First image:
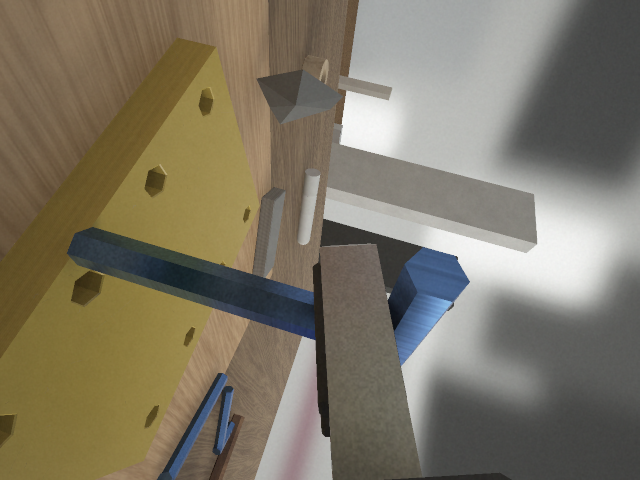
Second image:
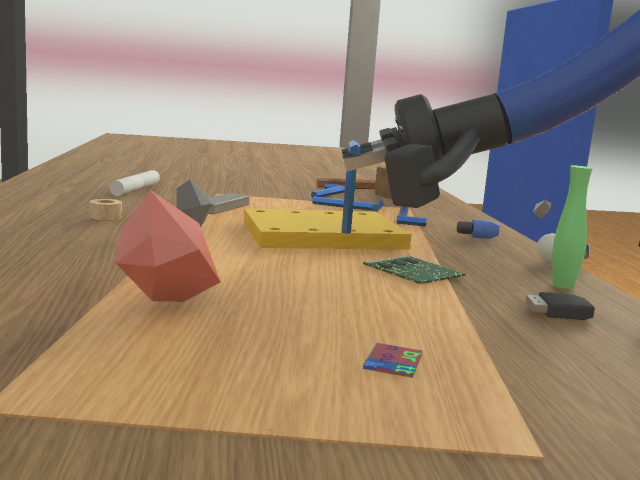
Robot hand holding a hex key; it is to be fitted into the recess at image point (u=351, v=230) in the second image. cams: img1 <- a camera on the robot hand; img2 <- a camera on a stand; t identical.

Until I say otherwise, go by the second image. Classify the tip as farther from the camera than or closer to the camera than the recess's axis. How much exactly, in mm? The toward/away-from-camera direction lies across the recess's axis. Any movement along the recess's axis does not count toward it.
11 mm closer
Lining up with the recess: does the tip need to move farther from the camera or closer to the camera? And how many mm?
11 mm farther
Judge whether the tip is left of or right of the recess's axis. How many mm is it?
4 mm left
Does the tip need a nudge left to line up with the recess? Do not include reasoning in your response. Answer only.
No
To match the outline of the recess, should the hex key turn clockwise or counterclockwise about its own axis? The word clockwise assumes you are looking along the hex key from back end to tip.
Counterclockwise
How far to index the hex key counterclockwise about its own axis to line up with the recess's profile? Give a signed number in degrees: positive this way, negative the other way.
13
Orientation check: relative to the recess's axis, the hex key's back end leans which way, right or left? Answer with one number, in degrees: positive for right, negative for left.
0
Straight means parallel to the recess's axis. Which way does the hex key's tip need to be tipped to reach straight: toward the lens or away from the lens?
Toward the lens, by 2°.
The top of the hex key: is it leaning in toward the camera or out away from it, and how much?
In toward the camera, 2 degrees
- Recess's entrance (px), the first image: (88, 287)
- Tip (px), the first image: (83, 245)
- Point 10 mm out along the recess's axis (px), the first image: (126, 300)
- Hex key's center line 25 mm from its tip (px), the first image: (185, 276)
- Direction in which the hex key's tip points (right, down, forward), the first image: [-0.96, -0.26, 0.13]
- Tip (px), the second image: (346, 232)
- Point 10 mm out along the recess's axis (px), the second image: (352, 218)
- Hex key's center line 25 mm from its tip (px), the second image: (348, 202)
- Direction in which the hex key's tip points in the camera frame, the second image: [-0.08, 0.97, 0.25]
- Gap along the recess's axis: 0 mm
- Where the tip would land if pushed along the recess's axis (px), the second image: (346, 232)
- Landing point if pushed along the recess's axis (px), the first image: (82, 244)
